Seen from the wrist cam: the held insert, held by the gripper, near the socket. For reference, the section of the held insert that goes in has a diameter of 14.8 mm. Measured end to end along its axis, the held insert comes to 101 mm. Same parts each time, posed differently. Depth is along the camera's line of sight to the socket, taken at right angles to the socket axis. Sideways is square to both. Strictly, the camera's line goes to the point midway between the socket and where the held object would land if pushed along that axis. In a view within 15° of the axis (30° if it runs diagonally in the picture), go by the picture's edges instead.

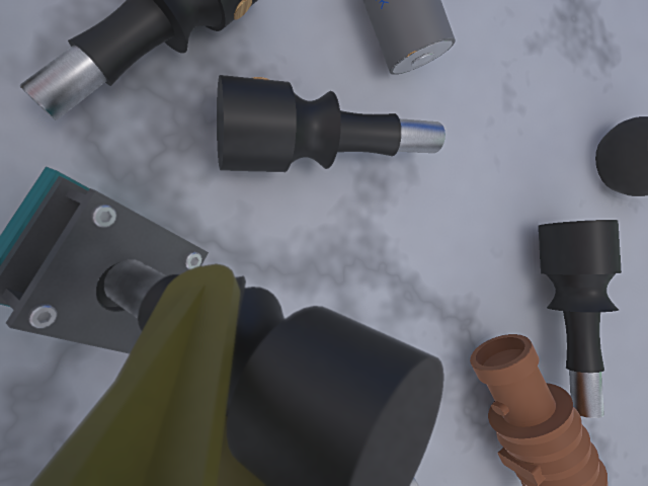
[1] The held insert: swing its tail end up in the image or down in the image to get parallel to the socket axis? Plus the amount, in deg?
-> 0 degrees
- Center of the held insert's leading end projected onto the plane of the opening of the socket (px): x=126, y=280
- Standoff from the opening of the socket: 0.2 mm

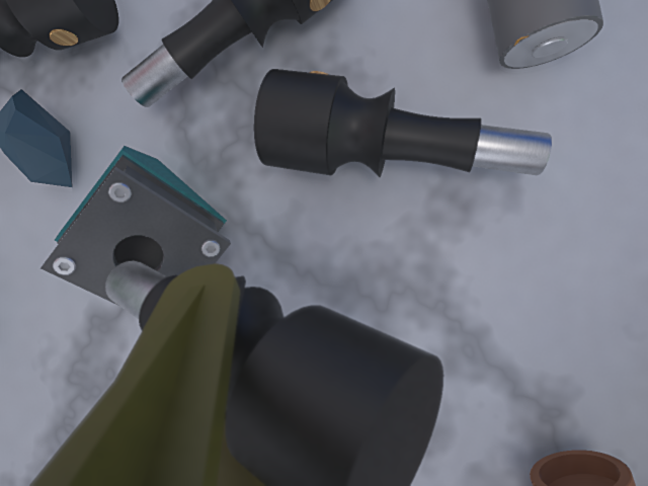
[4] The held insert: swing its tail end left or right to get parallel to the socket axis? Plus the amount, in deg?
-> Left, 30 degrees
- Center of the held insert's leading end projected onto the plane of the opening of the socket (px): x=132, y=259
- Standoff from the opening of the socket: 17.9 mm

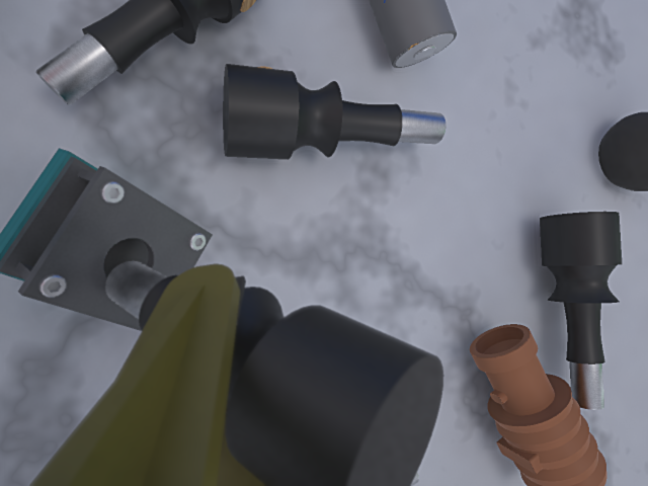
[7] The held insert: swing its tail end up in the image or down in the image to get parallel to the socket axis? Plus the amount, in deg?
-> Down, 1 degree
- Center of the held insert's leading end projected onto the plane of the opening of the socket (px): x=119, y=276
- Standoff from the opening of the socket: 5.7 mm

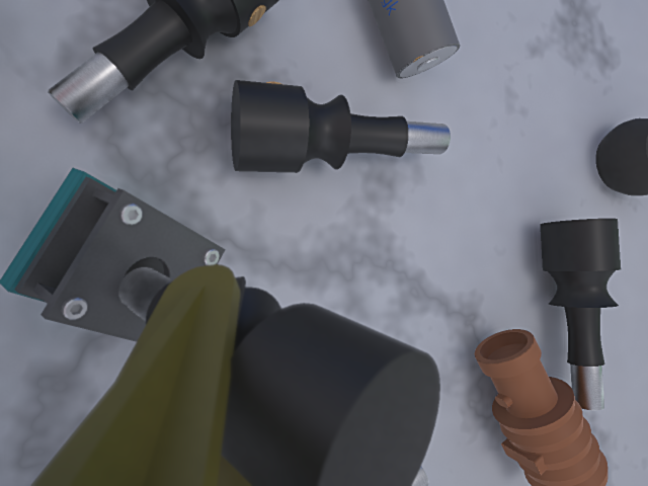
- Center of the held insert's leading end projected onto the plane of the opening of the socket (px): x=139, y=286
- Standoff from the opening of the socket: 1.1 mm
